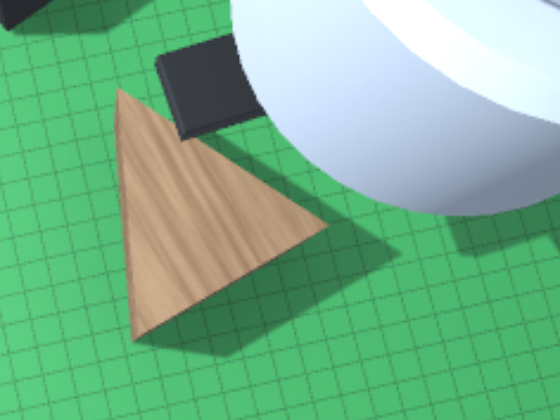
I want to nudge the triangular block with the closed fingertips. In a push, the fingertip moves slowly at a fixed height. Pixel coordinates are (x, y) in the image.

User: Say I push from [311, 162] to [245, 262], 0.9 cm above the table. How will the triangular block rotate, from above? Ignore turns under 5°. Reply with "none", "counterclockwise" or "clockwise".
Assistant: clockwise
